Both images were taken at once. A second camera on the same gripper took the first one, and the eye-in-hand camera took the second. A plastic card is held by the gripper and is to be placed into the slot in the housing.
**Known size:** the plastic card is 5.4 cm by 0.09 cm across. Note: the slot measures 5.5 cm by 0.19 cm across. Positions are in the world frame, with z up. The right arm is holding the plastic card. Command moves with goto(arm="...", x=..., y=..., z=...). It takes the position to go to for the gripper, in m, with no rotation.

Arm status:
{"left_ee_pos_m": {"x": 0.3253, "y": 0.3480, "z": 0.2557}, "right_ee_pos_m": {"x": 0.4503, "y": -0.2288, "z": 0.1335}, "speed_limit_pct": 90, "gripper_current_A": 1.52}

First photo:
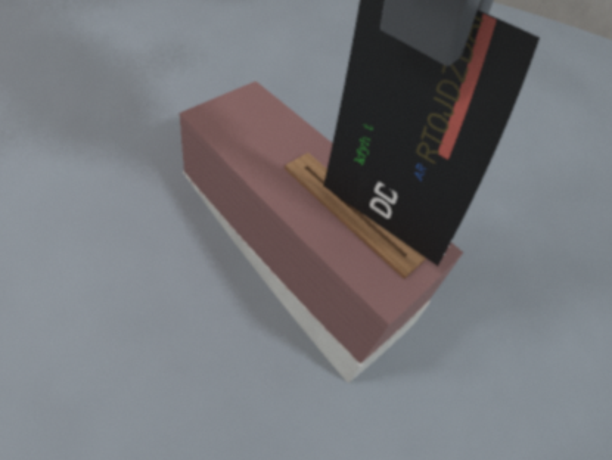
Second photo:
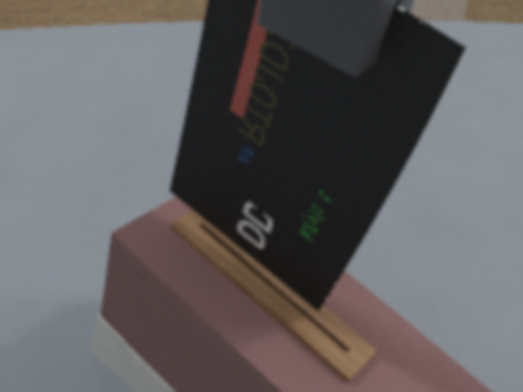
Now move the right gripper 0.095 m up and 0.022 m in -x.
goto(arm="right", x=0.4283, y=-0.2288, z=0.2285)
